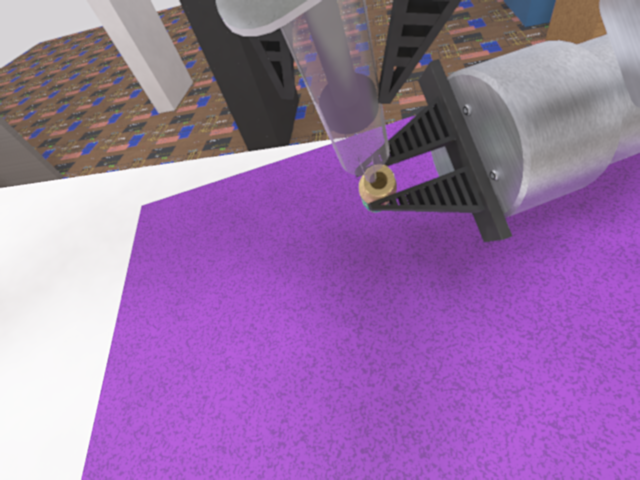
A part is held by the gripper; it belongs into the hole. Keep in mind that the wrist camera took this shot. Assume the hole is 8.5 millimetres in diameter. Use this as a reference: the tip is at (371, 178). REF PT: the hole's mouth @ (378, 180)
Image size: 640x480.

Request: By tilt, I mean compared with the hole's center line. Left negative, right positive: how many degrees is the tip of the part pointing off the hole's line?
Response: 8°
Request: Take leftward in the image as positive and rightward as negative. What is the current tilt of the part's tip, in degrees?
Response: -8°
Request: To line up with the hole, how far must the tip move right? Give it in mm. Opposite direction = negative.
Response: +3
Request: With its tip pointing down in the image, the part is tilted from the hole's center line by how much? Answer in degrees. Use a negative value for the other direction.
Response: +19
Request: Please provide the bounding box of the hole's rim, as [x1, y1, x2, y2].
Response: [369, 171, 387, 189]
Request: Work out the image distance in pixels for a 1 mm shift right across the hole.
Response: 2.2
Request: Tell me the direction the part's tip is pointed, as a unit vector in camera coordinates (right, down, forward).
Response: [0.28, 0.29, 0.92]
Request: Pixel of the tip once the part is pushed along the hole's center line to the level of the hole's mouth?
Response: (371, 180)
